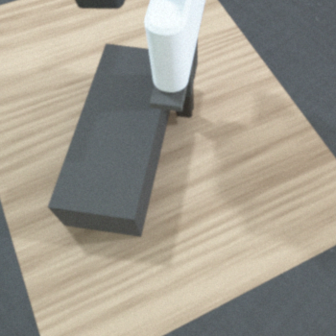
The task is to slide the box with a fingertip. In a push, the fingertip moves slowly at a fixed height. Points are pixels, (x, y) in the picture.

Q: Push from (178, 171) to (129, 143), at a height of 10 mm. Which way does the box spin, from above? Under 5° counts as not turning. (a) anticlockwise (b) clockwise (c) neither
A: c
